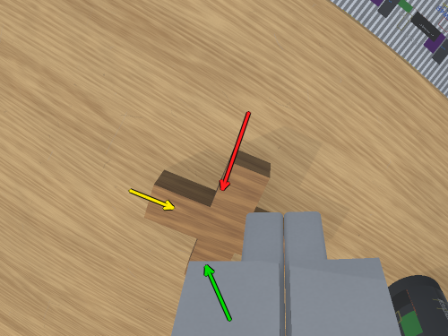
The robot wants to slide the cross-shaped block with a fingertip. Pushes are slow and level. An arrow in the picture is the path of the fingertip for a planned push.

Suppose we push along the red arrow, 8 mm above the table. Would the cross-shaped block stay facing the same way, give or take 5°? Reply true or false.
false
